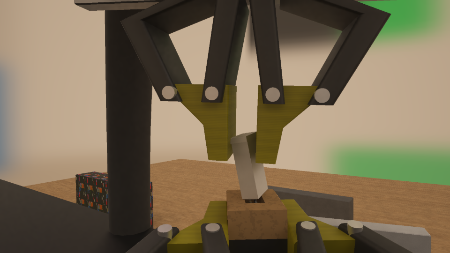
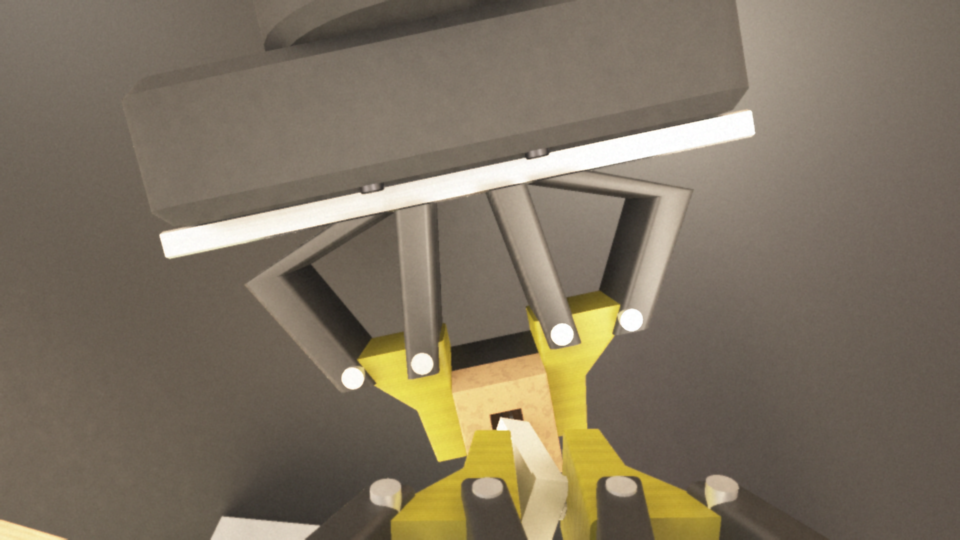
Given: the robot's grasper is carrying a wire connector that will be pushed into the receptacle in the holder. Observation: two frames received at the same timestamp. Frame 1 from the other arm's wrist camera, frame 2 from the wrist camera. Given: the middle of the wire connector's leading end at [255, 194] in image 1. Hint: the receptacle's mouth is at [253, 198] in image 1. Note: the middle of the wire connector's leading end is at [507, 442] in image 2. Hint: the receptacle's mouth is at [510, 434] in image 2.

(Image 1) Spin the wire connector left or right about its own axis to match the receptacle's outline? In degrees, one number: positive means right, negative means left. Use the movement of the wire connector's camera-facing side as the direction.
+28.3
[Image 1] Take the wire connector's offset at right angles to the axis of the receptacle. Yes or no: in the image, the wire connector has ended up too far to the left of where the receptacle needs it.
No
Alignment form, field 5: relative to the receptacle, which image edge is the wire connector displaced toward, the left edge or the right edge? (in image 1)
Right edge
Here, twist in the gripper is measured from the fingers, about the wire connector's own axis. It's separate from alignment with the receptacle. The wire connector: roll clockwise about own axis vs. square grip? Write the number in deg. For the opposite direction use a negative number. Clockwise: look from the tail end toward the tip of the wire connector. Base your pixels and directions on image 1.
+16.9
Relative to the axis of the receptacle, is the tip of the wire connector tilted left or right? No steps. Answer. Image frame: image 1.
right
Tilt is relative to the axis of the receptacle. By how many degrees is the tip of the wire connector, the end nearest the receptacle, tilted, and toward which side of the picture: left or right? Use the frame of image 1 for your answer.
10.3° to the right
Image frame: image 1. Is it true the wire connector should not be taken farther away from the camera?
Yes
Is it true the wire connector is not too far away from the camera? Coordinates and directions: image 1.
No
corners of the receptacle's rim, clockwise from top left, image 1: [242, 193], [260, 193], [265, 202], [245, 203]
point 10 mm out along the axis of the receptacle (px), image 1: [253, 172]
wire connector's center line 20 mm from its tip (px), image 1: [245, 143]
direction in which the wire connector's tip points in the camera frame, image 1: [0.19, 0.98, 0.05]
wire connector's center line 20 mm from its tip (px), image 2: [537, 498]
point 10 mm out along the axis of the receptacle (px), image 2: [515, 461]
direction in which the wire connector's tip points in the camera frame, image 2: [-0.24, -0.26, 0.94]
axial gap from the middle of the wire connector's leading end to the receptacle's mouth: 1 mm
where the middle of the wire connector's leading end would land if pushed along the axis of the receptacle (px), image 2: [506, 439]
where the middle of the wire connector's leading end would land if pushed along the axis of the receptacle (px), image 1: [255, 197]
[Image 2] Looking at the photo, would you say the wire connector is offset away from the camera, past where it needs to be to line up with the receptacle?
Yes
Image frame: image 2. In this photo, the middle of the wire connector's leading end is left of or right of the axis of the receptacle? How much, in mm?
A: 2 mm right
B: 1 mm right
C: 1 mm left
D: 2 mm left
C
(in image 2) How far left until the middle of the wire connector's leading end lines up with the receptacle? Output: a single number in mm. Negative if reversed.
-1
